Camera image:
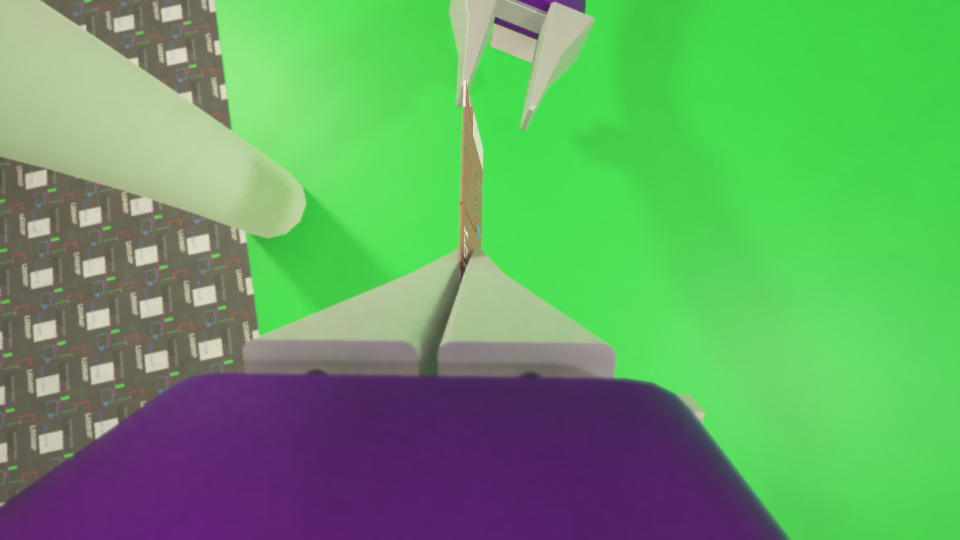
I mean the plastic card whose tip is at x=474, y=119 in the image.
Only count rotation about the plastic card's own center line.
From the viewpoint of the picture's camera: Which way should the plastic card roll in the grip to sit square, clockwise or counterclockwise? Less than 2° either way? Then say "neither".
clockwise
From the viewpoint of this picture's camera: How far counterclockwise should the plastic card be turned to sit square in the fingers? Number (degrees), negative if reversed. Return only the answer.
-5
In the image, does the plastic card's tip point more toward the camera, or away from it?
away
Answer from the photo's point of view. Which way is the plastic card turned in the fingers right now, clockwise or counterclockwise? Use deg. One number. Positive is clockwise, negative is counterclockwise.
-5
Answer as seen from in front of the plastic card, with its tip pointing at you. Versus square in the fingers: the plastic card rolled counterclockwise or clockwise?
clockwise
